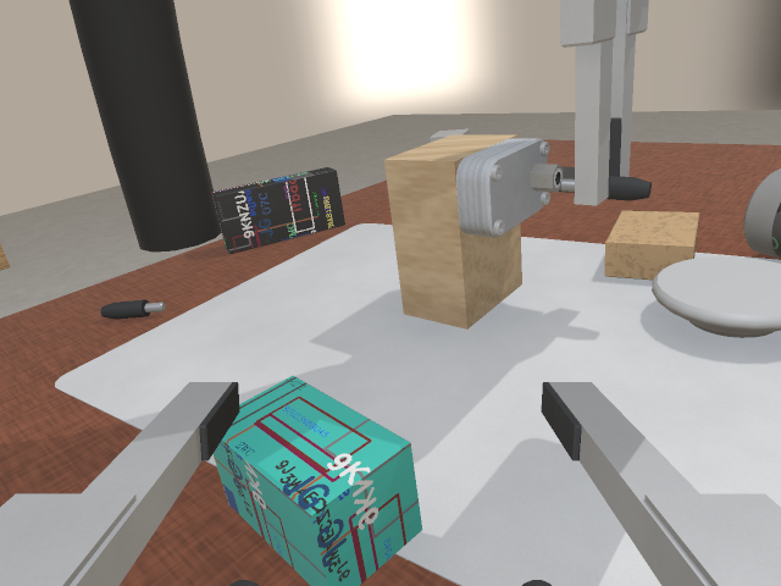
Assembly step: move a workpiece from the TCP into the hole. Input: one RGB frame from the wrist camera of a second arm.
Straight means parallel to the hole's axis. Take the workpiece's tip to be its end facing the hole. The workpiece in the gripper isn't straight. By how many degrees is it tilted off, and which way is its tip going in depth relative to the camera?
7°, tip toward the camera
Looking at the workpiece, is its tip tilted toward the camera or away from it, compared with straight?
toward
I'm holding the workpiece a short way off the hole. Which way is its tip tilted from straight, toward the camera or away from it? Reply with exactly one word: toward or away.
toward
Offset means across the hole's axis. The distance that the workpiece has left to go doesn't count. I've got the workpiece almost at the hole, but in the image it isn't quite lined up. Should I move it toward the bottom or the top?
top
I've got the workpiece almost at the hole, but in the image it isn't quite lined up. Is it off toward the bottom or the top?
bottom
